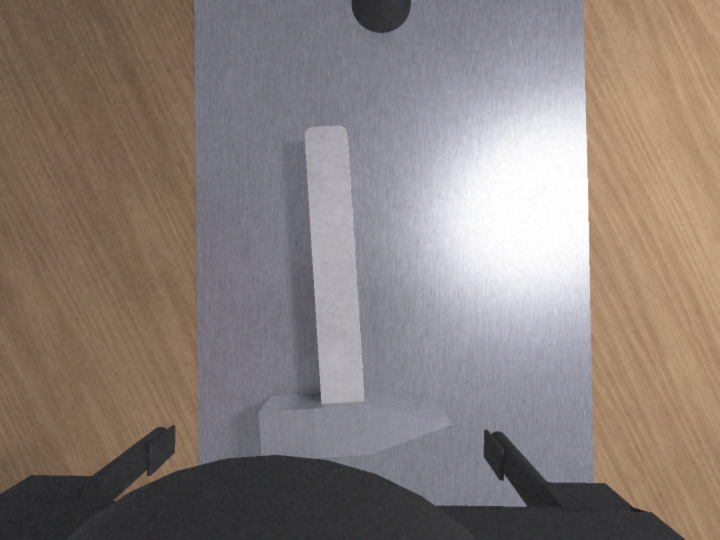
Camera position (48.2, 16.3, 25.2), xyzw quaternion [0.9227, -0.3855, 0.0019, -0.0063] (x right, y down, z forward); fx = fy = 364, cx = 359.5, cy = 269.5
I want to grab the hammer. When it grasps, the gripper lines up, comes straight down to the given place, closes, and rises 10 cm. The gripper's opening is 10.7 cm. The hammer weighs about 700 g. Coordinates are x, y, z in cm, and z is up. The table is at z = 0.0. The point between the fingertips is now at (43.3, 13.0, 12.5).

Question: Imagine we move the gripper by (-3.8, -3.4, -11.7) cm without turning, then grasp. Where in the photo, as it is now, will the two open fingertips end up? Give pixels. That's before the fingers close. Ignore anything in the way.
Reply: (259, 436) and (420, 439)

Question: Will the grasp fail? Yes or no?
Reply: Yes
